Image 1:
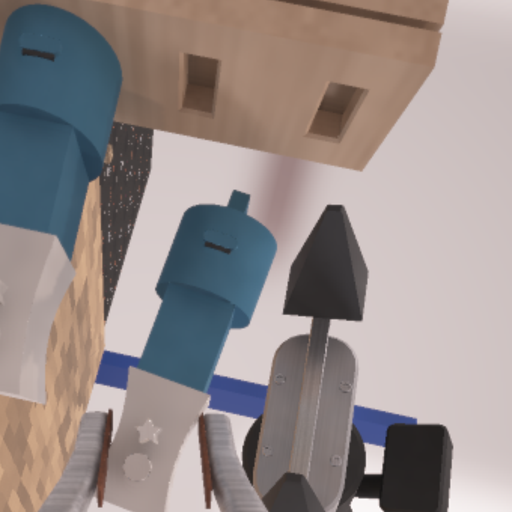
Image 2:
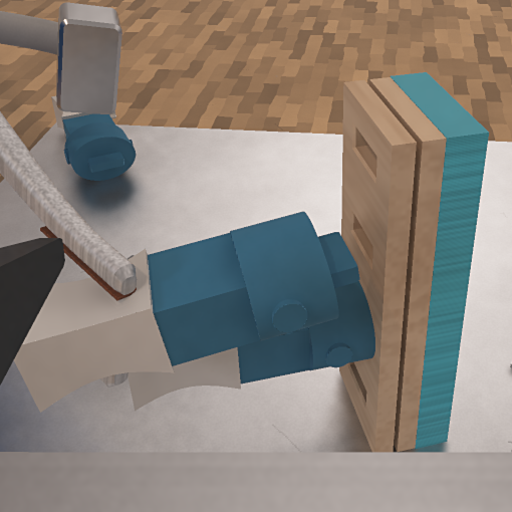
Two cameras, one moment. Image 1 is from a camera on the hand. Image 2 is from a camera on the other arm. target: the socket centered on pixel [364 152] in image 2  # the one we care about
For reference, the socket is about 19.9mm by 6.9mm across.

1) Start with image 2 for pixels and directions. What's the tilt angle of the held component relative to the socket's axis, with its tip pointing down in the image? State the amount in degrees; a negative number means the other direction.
-7
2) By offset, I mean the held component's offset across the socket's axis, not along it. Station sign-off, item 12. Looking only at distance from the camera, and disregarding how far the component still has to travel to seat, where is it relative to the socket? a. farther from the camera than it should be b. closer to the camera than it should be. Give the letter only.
b
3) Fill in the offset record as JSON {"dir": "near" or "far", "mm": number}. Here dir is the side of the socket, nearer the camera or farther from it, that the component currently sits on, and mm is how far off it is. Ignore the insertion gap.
{"dir": "near", "mm": 14.2}
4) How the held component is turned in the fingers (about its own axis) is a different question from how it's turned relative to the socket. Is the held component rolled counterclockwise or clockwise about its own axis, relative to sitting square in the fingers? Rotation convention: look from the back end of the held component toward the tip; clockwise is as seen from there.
counterclockwise
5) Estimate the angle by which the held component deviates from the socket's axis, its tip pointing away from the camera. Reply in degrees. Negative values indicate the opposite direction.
-5
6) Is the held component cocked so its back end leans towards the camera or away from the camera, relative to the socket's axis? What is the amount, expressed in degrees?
5° away
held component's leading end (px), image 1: (240, 206)
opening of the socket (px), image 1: (333, 115)
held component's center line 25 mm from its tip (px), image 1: (205, 297)
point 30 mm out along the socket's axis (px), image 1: (303, 252)
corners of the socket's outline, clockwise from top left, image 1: (329, 84), (364, 91), (337, 141), (306, 135)
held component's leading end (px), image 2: (349, 255)
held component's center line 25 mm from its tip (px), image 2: (254, 281)
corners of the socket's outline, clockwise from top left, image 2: (353, 125), (376, 157), (375, 180), (353, 147)
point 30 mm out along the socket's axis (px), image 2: (258, 166)
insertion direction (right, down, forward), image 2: [0.96, -0.14, 0.23]
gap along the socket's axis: 12.2 mm
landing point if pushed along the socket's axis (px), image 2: (394, 247)
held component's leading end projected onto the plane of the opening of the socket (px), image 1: (250, 160)
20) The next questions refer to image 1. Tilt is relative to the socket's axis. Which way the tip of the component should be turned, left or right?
It should be turned to the left.
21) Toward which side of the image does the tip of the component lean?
Right
